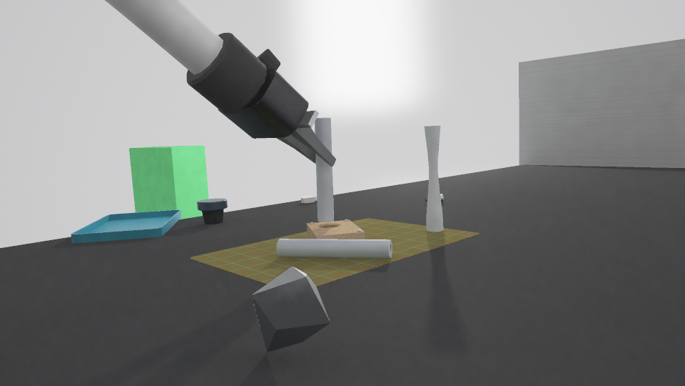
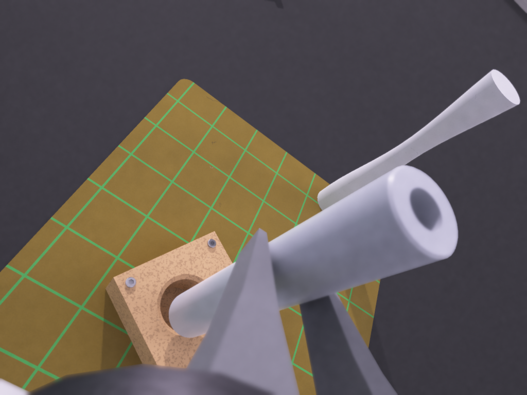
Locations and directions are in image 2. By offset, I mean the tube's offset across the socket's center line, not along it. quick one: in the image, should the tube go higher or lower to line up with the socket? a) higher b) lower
a

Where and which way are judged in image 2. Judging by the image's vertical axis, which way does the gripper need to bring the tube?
Up

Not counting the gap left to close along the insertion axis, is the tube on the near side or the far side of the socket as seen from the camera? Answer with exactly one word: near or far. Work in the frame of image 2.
near

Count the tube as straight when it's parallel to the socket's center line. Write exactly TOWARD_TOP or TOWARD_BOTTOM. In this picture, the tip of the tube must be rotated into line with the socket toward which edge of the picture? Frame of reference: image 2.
TOWARD_BOTTOM

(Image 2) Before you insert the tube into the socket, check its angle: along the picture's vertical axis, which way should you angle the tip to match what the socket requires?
Down

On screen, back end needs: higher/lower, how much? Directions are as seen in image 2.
Higher, 2°
